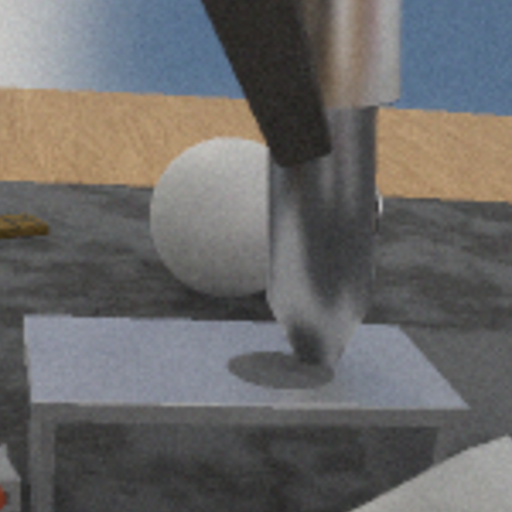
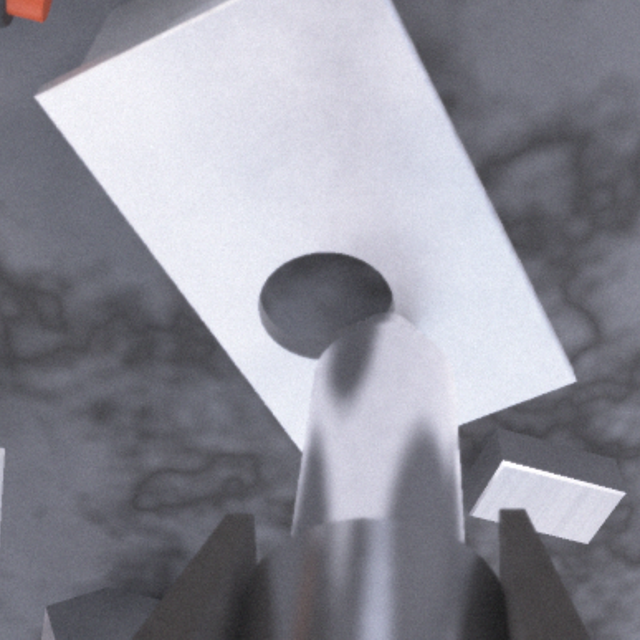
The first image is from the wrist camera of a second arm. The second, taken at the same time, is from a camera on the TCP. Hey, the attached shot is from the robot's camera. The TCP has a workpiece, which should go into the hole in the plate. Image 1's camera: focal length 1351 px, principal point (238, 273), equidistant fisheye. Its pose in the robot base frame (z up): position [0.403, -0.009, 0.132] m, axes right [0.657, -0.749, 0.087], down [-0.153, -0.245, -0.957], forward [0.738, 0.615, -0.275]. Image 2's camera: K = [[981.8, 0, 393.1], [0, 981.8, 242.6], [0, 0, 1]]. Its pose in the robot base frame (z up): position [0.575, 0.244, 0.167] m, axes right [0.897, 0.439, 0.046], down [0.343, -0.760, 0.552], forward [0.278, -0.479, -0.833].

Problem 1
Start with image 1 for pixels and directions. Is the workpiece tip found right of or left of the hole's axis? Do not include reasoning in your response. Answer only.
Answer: Right

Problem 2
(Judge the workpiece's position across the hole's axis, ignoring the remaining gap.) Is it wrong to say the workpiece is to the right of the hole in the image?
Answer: No

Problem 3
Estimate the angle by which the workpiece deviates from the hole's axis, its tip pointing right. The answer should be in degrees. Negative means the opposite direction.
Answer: +5

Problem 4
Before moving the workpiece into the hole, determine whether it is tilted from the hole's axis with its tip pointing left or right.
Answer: Right

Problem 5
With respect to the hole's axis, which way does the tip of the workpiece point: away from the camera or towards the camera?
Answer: Away

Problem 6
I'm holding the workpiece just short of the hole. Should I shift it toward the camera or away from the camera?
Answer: I should shift it toward the camera.

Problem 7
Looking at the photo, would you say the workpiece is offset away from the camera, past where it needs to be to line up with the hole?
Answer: Yes
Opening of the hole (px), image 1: (281, 369)
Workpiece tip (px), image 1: (318, 357)
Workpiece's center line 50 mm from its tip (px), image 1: (322, 129)
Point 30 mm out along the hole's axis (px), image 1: (295, 231)
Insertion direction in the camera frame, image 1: [-0.09, 0.96, 0.28]
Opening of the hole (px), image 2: (326, 308)
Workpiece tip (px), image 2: (386, 335)
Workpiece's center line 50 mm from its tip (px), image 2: (376, 564)
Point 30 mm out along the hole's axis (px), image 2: (324, 437)
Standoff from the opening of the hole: 1 mm
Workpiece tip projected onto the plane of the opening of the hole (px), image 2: (385, 333)
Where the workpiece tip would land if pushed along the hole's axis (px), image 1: (317, 360)
